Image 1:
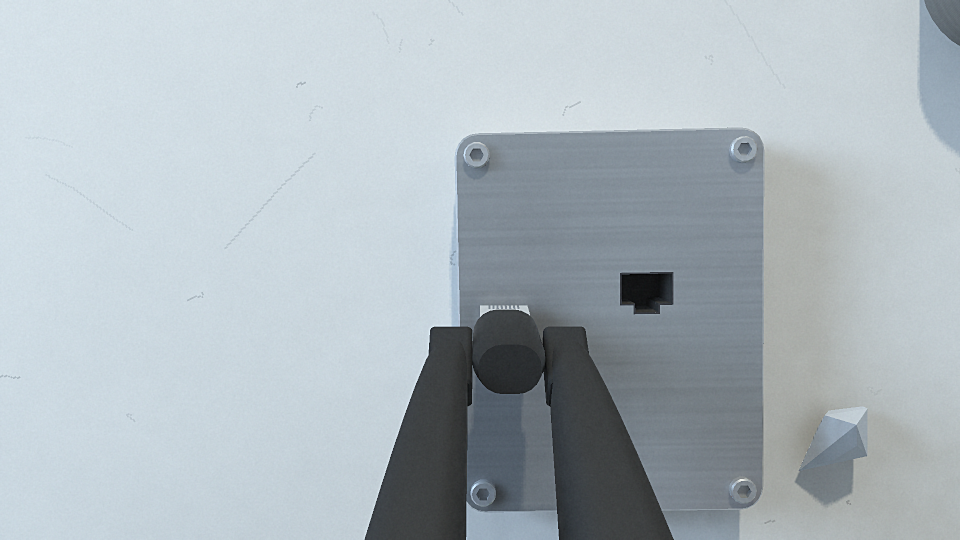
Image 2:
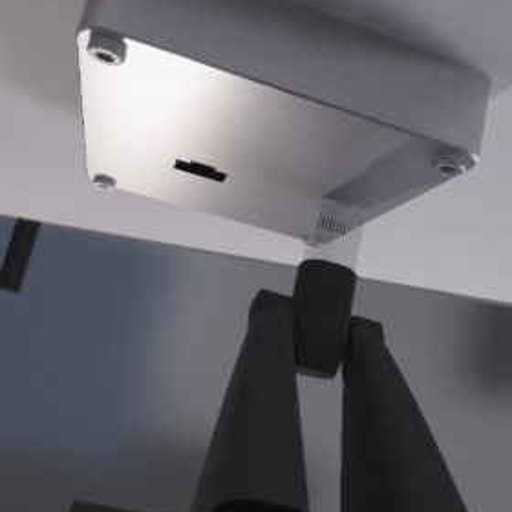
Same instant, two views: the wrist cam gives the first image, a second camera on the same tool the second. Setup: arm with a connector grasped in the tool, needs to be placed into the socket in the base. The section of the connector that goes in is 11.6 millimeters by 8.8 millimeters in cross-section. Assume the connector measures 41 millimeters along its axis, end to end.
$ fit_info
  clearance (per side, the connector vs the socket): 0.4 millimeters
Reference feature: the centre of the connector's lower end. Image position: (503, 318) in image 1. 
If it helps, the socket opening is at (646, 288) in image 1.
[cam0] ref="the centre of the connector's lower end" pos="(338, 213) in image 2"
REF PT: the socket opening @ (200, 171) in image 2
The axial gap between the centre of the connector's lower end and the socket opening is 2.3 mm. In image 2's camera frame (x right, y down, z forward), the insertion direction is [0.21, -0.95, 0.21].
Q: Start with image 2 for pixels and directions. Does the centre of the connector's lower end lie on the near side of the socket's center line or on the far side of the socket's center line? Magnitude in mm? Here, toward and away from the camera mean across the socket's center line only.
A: 0.1 mm to the far side
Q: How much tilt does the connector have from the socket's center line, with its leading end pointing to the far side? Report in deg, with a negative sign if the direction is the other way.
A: 7
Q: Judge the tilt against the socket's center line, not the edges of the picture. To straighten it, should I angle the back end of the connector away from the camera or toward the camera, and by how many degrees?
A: Away from the camera, 7 degrees
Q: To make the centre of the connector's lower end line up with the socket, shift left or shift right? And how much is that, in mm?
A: 36.0 mm left
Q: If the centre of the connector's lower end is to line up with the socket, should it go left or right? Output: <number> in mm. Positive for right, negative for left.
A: -36.0
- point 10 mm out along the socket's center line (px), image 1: (655, 292)
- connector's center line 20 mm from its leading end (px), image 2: (324, 288)
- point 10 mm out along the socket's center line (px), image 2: (190, 209)
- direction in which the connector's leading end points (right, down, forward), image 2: [0.19, -0.92, 0.33]
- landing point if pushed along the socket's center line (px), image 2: (340, 204)
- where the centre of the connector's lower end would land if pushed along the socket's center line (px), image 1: (503, 317)
